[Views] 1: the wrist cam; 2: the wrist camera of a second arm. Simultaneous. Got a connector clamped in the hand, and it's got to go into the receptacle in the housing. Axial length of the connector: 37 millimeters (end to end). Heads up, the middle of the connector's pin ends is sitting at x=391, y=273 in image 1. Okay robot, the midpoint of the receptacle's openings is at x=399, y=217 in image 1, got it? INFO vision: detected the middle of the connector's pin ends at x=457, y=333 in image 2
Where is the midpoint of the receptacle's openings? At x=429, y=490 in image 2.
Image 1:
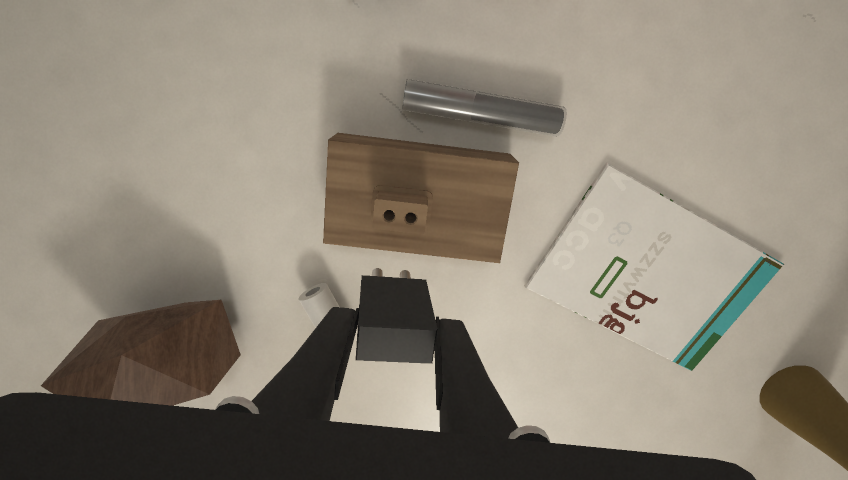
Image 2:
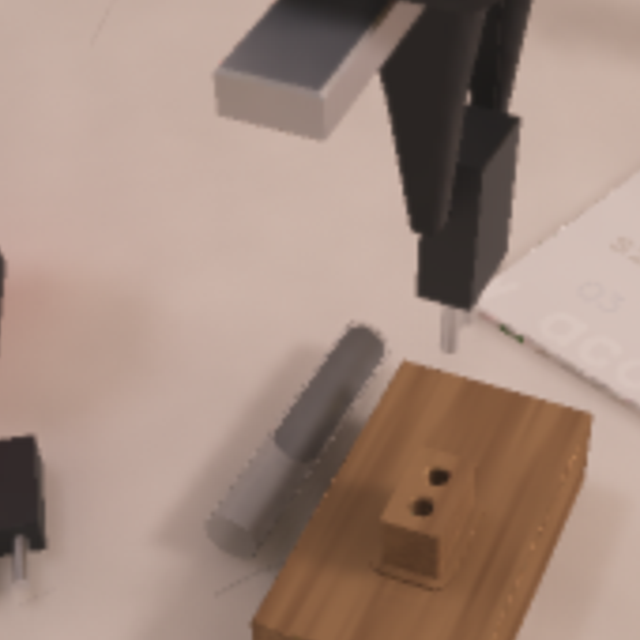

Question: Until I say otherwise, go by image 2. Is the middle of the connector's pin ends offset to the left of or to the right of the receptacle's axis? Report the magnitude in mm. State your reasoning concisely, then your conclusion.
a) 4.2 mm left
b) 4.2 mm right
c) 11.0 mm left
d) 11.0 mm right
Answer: Tip at x=457, y=333, receptacle at x=429, y=490
Gap along the axis ≈ 41.1 mm
Pushed straight in, it lands at x=452, y=497
Its miss has a component of 23.2 px to the right
Scale that way ≈ 5.47 px/mm
Offset = 23.2 / 5.47 = 4.2 mm
So: b
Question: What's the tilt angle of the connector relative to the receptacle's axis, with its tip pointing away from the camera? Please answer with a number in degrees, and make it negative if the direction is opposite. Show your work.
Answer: If it were straight, the connector would be seen about 47° from end-on
It's seen about 52° from end-on
Its rear end leans 52 - 47 = 5° further from the camera, so its tip points nearer to the camera
So: -5
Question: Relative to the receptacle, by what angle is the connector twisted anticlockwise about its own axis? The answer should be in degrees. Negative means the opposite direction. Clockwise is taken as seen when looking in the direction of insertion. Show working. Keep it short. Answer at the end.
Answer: Across its tip, its midline runs from x=449, y=331 to x=466, y=335
Matched to the receptacle, that would run from x=449, y=331 to x=466, y=335
So it's rolled about 0°
So: 0
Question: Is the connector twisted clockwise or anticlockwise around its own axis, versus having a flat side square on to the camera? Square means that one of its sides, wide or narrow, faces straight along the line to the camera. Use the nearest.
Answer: Clockwise
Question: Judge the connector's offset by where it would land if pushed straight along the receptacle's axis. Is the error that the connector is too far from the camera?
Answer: No
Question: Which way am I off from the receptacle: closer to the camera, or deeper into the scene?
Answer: Closer to the camera.
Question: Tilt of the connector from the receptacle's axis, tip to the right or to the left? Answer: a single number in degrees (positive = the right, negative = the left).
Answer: -2
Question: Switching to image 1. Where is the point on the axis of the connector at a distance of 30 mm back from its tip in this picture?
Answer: x=395, y=329
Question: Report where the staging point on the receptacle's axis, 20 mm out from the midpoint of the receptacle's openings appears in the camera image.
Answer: x=396, y=235
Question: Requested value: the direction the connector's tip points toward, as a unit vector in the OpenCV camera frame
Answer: [-0.10, -0.36, 0.93]
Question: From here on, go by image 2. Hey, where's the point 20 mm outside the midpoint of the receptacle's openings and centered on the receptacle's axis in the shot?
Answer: x=430, y=415
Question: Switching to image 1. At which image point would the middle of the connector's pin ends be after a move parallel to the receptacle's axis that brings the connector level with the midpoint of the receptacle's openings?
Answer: x=398, y=228
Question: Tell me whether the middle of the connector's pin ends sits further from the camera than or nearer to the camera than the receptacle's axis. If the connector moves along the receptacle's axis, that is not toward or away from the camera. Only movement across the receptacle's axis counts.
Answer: Further
